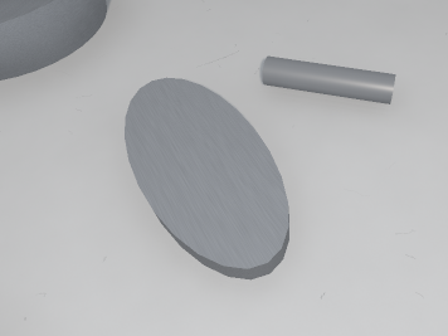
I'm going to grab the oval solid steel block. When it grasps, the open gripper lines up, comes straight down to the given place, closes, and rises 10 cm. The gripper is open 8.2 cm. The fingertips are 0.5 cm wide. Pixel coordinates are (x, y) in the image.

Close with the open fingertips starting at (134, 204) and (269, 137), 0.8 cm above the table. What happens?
It's held firmly, and lifts cleanly.
